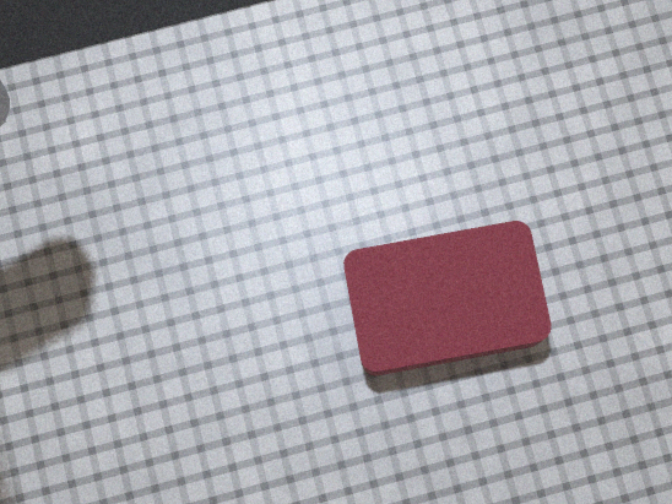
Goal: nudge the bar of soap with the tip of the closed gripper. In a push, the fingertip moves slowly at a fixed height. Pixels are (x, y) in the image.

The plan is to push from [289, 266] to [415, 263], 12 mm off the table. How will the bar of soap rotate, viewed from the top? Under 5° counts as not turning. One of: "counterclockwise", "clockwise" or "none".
clockwise

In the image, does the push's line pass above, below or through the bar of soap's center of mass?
Above it

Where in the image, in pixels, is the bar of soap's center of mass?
[445, 299]

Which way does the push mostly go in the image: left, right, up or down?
right
